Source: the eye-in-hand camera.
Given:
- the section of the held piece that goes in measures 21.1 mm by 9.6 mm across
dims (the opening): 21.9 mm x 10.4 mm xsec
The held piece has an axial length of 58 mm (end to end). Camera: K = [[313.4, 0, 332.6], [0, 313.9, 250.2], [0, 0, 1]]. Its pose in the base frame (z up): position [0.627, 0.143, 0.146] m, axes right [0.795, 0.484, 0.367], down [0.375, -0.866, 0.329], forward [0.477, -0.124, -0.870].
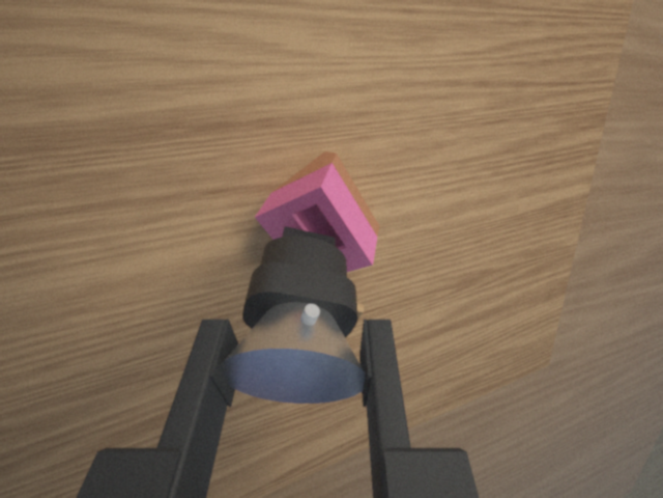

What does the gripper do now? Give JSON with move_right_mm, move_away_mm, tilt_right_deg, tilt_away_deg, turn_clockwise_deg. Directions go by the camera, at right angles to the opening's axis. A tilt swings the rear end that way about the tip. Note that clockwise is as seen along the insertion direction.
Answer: {"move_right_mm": 3.4, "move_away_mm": -4.5, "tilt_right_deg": -12, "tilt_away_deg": 2, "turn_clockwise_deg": 41}
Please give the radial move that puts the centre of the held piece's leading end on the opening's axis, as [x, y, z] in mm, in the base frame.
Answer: [1.7, 4.1, 3.6]
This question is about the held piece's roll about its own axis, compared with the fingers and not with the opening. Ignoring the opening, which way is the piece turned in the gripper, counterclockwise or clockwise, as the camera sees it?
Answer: It's turned clockwise in the gripper.
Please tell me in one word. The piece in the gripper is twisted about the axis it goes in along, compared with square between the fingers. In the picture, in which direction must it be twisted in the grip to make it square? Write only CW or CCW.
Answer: CCW
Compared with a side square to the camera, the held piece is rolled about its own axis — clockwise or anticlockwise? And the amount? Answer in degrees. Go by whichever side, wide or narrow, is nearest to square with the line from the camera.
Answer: clockwise, 10 degrees
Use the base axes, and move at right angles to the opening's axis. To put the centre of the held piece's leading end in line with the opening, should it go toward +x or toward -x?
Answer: +x
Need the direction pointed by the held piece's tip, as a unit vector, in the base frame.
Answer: [0.08, 0.51, -0.85]
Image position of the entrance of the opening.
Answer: (319, 231)
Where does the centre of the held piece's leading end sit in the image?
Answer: (307, 239)
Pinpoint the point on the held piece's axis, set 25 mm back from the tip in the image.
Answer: (303, 286)
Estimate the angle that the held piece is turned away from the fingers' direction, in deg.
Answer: 0 degrees
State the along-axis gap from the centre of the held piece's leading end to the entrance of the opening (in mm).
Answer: 2.6 mm
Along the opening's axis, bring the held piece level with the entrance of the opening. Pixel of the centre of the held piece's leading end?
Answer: (309, 235)
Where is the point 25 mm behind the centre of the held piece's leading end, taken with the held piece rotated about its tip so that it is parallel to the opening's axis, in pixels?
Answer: (288, 283)
